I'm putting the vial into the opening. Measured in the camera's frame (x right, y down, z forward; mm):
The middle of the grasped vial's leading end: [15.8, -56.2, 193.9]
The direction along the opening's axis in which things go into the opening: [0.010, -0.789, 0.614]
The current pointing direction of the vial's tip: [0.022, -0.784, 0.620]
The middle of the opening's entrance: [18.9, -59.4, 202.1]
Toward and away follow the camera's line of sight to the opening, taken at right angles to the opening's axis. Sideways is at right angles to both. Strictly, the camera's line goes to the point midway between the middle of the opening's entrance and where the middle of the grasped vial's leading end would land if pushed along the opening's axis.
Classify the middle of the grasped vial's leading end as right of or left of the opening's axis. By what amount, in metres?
Left, 0.0024 m
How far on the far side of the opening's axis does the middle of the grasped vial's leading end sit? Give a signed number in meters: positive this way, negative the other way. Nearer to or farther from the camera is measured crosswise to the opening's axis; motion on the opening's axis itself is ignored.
-0.0049
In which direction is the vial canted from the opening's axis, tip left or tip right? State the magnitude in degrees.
Right, 1°
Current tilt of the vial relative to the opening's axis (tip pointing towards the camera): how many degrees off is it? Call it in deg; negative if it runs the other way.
-1
